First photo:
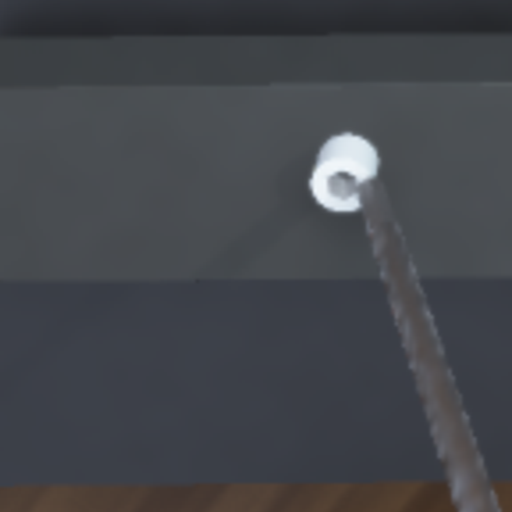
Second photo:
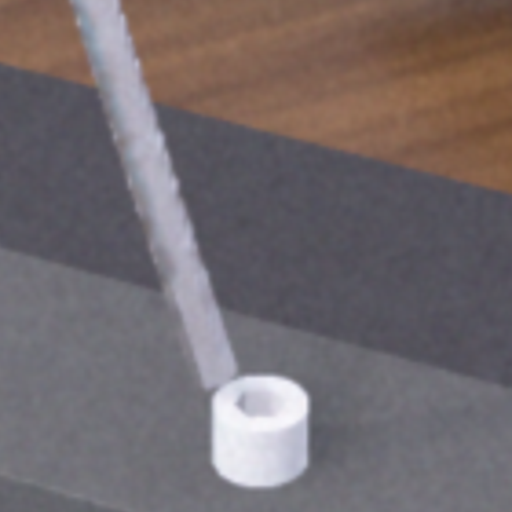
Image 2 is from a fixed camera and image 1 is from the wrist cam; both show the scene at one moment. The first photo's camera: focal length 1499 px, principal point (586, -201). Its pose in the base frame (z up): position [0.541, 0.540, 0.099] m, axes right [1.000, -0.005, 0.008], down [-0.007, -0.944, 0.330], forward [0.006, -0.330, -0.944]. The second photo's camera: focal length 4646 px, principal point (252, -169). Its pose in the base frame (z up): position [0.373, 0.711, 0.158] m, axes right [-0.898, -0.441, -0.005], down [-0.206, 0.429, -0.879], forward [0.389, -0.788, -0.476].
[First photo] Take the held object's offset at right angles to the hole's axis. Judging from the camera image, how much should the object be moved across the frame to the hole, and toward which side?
3 mm toward the left
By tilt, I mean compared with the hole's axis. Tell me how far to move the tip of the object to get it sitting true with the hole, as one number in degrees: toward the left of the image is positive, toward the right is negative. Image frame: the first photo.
-17.6°
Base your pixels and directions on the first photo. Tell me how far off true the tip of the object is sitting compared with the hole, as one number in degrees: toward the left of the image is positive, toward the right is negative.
17.6°
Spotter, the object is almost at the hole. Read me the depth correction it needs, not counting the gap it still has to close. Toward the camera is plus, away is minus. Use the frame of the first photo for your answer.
-2 mm
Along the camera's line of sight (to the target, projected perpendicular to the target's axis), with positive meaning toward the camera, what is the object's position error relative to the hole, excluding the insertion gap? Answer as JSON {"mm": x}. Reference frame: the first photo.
{"mm": 2}
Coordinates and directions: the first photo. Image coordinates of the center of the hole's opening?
(342, 185)
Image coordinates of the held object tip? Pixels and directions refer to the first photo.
(369, 188)
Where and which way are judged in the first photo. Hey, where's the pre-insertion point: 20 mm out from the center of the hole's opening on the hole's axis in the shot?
(316, 286)
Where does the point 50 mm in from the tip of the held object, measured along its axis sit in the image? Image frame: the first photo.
(467, 479)
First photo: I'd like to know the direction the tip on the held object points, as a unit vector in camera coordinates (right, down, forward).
[-0.32, -0.32, 0.89]
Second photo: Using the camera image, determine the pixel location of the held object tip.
(216, 379)
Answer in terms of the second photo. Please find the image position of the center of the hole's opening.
(260, 403)
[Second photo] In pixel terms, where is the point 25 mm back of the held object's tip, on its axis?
(129, 108)
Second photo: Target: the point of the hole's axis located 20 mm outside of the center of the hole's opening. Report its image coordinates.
(259, 197)
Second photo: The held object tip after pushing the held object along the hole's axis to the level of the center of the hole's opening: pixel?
(216, 396)
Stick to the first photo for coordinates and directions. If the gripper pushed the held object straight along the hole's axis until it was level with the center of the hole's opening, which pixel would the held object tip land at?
(371, 180)
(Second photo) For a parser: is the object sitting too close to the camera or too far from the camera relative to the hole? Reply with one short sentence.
It is too far from the camera.
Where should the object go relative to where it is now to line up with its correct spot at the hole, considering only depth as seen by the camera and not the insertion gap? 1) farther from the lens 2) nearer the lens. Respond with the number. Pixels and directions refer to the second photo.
2
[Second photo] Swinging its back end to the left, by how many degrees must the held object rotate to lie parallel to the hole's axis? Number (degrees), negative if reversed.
-15.7
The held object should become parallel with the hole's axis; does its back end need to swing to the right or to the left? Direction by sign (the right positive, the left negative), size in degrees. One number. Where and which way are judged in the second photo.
+15.7
